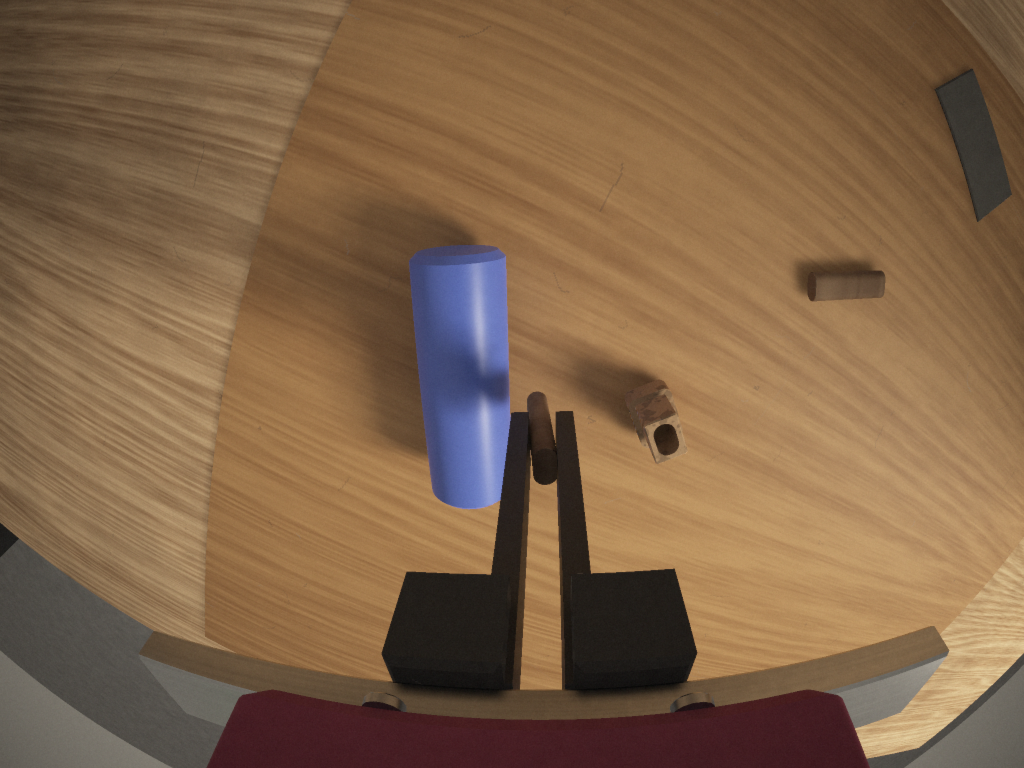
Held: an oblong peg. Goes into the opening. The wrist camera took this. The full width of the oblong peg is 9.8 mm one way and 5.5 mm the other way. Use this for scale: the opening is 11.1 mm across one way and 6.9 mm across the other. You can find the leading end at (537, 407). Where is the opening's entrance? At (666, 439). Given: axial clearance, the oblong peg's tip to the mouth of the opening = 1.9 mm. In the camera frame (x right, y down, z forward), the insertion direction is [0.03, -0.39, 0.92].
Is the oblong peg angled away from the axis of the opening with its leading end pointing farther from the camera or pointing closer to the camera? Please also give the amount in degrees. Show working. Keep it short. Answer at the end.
If it were straight, the oblong peg would be seen about 26° from end-on
It's seen about 25° from end-on
Its tail end leans 26 - 25 = 1° closer to the camera, so its leading end points farther from the camera
Answer: 1 degree farther
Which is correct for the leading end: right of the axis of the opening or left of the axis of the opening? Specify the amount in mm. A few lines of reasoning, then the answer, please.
Leading end at (537, 407), opening at (666, 439)
Gap along the axis ≈ 1.9 mm
Pushed straight in, it lands at (537, 404)
Its miss has a component of 114.6 px left
Scale that way ≈ 3.48 px/mm
Offset = 114.6 / 3.48 = 32.9 mm
Answer: 32.9 mm left
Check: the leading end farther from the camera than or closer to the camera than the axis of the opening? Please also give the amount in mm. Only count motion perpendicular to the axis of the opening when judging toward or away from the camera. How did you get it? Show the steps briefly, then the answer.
Leading end at (537, 407), opening at (666, 439)
Gap along the axis ≈ 1.9 mm
Pushed straight in, it lands at (537, 404)
Its miss has a component of 71.7 px closer to the camera
Scale that way ≈ 3.05 px/mm
Offset = 71.7 / 3.05 = 23.5 mm
Answer: 23.5 mm closer
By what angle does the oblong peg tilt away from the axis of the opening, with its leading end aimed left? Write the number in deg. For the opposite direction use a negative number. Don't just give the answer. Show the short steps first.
Leading end at (537, 407)
30 mm back along its center line: (545, 464)
If it were straight, that would be at (539, 466)
The difference has a component of 6.2 px right
At about 4.48 px/mm, that's 6.2 / 4.48 = 1.4 mm
Its tail end leans asin(1.4 / 30) = 3° that way, so its leading end points left
Answer: +3
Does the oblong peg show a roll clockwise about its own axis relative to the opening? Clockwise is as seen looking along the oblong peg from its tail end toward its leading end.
Yes
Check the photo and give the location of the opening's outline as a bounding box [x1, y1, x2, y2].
[653, 423, 679, 455]
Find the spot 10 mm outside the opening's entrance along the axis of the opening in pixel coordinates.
(675, 457)
